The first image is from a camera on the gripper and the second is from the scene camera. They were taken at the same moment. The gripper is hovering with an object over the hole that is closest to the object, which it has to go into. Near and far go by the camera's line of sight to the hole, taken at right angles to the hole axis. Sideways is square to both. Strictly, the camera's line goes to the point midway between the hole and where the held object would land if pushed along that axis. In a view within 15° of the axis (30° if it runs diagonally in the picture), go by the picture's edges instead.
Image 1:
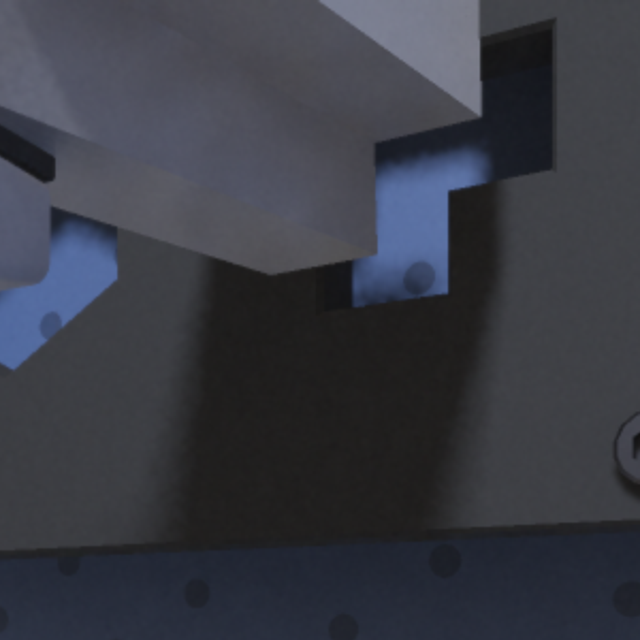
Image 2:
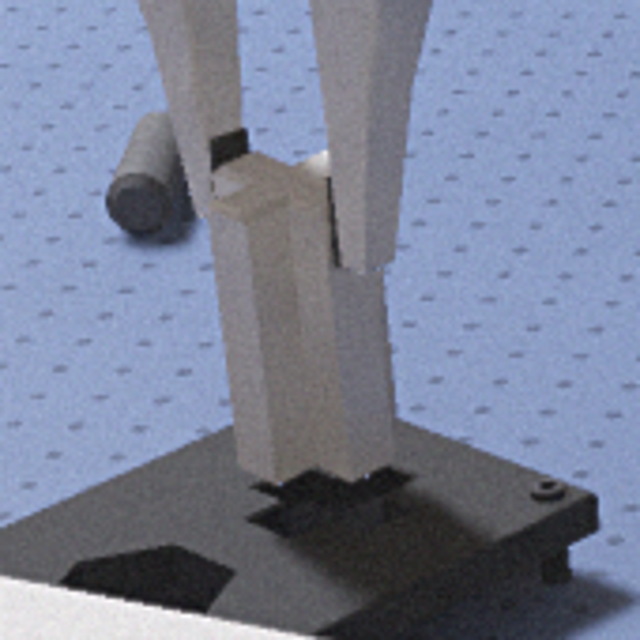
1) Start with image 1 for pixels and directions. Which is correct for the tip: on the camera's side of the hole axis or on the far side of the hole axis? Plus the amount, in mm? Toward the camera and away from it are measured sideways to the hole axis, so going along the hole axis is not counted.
Far side, 1 mm
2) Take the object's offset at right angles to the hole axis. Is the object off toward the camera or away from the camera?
away from the camera
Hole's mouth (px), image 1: [381, 135]
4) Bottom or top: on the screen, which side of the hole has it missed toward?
bottom
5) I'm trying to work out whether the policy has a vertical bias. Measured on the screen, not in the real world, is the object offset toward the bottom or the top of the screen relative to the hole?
Bottom
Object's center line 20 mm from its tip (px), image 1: [184, 18]
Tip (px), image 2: [319, 451]
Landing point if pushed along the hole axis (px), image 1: [367, 135]
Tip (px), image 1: [324, 99]
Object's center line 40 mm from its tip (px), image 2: [294, 222]
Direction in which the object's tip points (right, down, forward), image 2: [0.03, 0.80, 0.60]
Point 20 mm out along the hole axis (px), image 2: [318, 382]
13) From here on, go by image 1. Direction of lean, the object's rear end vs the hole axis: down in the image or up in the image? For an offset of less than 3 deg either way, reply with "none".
Down
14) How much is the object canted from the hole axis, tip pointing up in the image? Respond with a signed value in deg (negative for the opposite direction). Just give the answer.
5
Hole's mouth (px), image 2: [333, 497]
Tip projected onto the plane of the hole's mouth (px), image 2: [326, 499]
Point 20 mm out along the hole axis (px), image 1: [271, 41]
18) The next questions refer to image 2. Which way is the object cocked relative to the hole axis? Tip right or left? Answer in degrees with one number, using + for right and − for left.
-1
